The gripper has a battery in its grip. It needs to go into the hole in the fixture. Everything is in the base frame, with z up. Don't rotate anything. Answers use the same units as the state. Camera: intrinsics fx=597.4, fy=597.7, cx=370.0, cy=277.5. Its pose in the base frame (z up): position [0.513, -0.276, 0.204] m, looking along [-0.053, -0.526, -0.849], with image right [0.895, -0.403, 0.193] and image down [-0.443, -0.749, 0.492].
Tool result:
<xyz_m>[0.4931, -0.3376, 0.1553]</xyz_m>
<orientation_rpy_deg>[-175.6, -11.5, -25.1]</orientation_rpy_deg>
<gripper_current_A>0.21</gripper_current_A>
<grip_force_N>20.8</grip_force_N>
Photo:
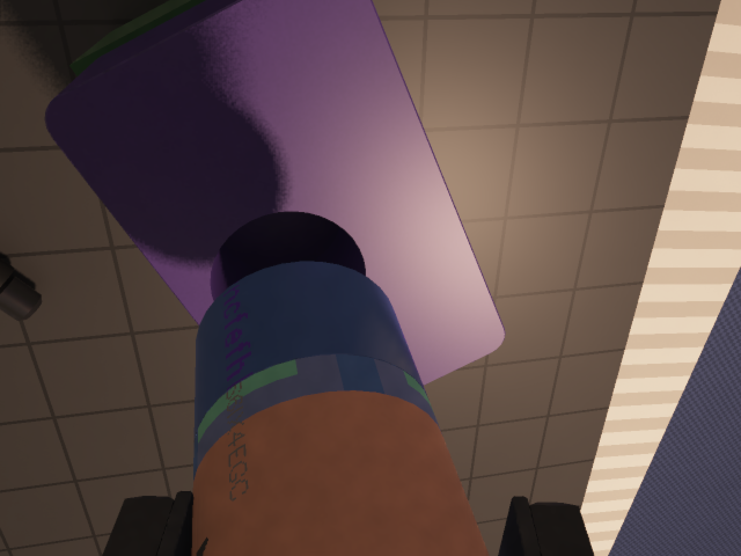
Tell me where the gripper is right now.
[0.4931, -0.3376, 0.1553]
